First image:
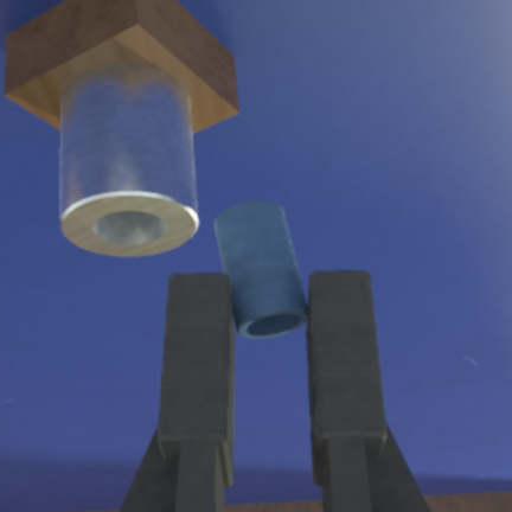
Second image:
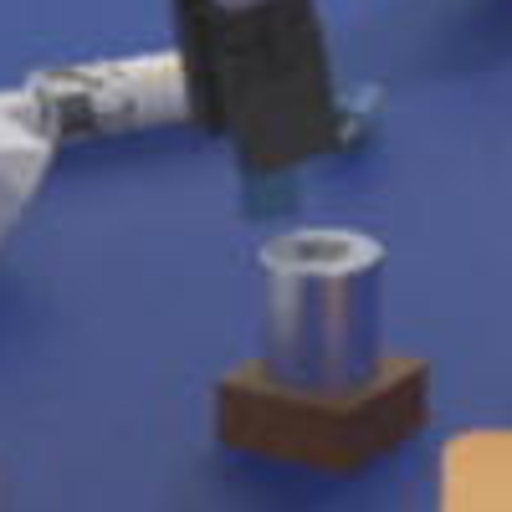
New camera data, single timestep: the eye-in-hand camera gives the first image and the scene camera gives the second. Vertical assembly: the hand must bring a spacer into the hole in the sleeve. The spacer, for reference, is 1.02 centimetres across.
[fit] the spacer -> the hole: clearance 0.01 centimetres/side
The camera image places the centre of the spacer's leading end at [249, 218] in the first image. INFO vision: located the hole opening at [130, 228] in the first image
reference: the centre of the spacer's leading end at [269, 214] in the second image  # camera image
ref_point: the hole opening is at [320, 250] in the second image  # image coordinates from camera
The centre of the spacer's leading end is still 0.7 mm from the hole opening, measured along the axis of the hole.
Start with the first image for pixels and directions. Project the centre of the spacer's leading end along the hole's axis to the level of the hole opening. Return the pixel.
[248, 214]
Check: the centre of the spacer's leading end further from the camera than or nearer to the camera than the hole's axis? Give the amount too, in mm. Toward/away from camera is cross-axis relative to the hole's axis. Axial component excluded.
3 mm nearer
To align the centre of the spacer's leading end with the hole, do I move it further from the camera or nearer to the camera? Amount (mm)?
3 mm further
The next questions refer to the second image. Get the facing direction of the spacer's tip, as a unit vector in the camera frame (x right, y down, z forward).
[0.07, 0.96, 0.27]
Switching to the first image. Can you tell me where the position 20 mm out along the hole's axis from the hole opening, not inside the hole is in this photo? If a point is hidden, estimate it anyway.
[134, 359]
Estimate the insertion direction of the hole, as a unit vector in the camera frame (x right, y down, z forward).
[-0.10, -0.92, 0.37]
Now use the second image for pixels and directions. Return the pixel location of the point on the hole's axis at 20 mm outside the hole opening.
[320, 134]
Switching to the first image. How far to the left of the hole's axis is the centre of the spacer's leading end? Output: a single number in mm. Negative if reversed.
-17
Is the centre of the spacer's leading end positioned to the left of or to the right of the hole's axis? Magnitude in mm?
17 mm right
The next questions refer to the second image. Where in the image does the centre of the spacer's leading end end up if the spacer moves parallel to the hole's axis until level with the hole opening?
[269, 218]
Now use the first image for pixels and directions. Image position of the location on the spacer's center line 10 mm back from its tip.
[263, 281]
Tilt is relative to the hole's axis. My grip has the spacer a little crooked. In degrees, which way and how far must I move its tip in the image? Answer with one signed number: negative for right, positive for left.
-7°
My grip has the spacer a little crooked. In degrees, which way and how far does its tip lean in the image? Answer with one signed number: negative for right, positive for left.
7°
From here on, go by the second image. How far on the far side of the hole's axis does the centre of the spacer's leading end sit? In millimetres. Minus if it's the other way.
15
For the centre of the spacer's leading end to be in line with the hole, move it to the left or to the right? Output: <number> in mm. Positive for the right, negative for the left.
8
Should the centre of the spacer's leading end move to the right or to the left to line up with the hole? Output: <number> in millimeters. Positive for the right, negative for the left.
8
